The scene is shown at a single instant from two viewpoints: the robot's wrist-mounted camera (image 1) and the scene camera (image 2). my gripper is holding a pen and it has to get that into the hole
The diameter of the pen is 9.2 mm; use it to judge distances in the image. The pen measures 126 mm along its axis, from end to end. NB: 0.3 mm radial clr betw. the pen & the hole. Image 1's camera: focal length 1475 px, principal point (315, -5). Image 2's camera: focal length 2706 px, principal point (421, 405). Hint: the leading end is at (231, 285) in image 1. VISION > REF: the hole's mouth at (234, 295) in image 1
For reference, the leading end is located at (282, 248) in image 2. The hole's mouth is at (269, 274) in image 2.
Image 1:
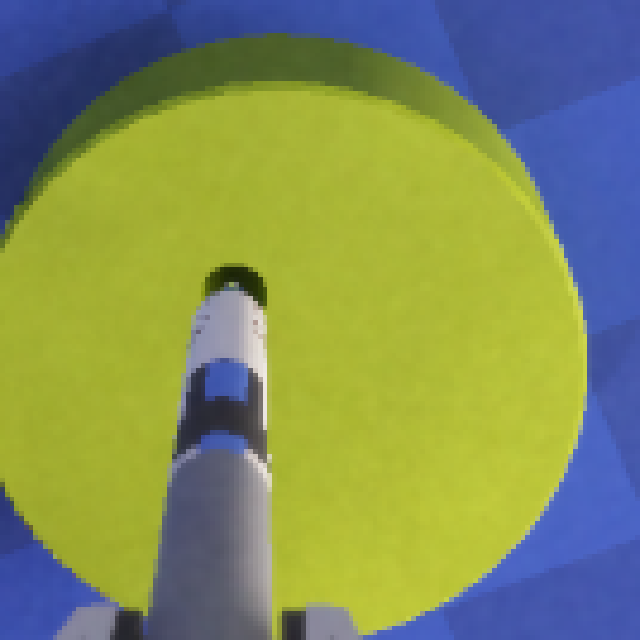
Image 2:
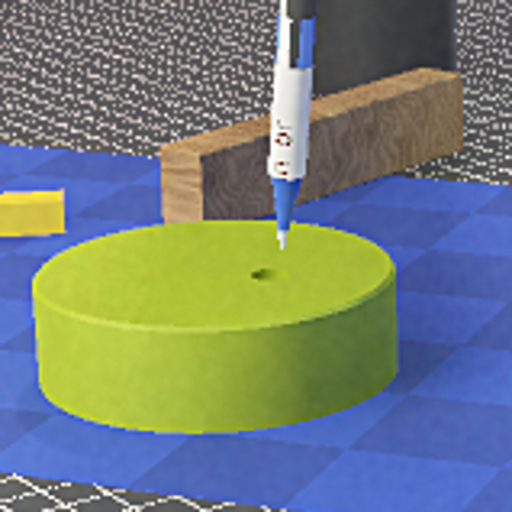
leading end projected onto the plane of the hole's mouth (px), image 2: (283, 278)
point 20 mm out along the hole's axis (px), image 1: (226, 359)
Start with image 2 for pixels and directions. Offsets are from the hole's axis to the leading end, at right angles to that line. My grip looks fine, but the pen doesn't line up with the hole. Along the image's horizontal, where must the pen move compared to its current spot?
To the left of it.
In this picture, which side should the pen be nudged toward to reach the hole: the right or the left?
It should be nudged toward the left.
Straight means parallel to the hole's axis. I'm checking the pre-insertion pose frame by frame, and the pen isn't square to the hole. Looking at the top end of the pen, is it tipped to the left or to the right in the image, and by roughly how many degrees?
To the right, about 5°
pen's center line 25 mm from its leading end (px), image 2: (288, 157)
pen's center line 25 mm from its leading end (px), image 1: (228, 335)
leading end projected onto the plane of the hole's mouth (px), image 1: (234, 262)
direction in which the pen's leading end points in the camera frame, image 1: [-0.04, -0.05, 1.00]
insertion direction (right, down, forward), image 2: [0.02, 0.94, 0.35]
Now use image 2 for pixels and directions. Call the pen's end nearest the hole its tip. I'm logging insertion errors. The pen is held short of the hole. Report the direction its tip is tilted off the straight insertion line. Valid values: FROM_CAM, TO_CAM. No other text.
FROM_CAM
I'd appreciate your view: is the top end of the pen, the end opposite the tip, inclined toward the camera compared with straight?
Yes
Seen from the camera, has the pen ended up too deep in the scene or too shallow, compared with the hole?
Too shallow
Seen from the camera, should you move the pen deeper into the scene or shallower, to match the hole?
Deeper
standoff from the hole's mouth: 8 mm
